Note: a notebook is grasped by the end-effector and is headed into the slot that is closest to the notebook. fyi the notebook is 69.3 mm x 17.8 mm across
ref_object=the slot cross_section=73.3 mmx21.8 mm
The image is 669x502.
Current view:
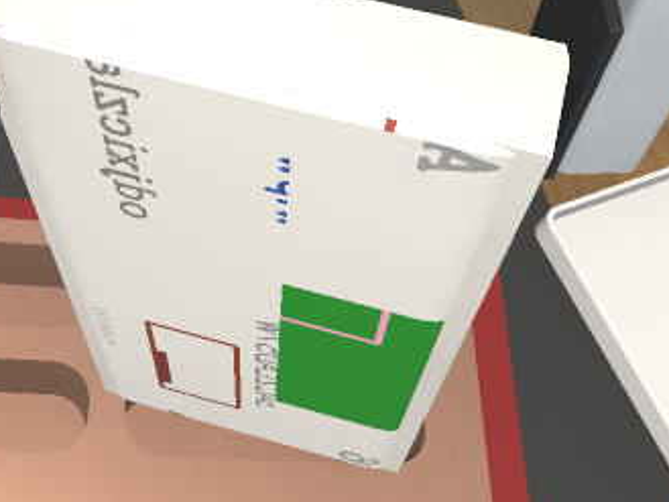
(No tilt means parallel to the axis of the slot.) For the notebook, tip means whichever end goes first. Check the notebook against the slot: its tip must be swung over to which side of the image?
Left

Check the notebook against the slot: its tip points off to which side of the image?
Right

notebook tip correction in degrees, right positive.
-10.7

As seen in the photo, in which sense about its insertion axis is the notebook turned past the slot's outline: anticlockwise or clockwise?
clockwise

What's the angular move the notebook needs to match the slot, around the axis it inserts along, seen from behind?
17.1 degrees counterclockwise

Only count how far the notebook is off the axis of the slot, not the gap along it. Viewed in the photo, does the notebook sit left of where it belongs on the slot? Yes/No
Yes

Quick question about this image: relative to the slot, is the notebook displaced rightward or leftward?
It's displaced leftward.

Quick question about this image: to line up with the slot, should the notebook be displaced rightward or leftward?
It should be displaced rightward.

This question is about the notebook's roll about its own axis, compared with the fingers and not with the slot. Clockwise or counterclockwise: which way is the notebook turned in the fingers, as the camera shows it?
clockwise
